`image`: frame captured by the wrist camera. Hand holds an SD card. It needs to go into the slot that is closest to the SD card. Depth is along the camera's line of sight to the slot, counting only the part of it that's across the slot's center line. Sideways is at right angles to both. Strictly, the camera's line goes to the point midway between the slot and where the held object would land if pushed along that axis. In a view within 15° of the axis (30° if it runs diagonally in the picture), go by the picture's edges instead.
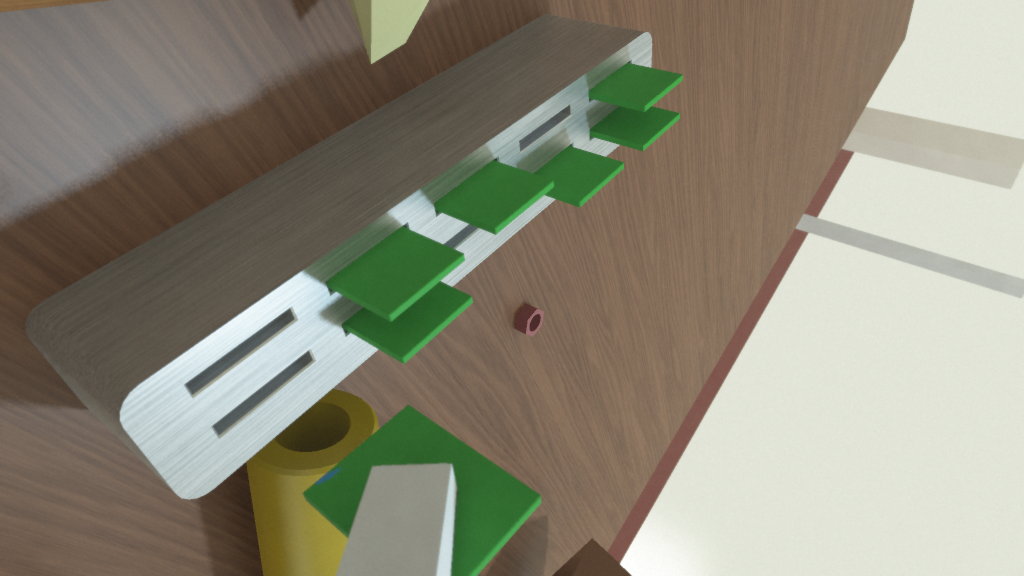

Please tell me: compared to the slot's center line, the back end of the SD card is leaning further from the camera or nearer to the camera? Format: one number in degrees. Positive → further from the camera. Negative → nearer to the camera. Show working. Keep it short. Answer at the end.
Leading end at [359, 449]
30 mm back along its center line: [483, 546]
If it were straight, that would be at [487, 541]
The difference has a component of 1.0 px nearer to the camera
At about 2.5 px/mm, that's 1.0 / 2.5 = 0.4 mm
Its back end leans asin(0.4 / 30) = 1° that way, so its leading end points further from the camera
So: -1

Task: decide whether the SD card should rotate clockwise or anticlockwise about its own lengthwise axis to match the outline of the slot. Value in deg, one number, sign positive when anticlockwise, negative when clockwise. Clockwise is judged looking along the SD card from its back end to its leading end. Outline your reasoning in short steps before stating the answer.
Across its leading end, its midline runs from [303, 496] to [408, 407]
Matched to the slot, that would run from [304, 498] to [408, 405]
So it's rolled about 3° clockwise
So: 3

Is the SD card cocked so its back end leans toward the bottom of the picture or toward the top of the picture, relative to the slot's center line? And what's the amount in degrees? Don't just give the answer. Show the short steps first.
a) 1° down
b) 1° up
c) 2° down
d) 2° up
Leading end at [359, 449]
30 mm back along its center line: [483, 546]
If it were straight, that would be at [487, 541]
The difference has a component of 6.4 px toward the bottom of the picture
At about 6.84 px/mm, that's 6.4 / 6.84 = 0.9 mm
Its back end leans asin(0.9 / 30) = 2° that way, so its leading end points toward the top of the picture
So: c
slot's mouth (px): [244, 350]
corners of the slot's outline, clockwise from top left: [186, 384], [291, 308], [296, 319], [193, 396]
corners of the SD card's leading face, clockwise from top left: [301, 492], [407, 403], [409, 411], [305, 499]
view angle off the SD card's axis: 54°
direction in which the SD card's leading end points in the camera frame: [-0.77, -0.37, 0.53]
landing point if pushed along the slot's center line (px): [239, 363]
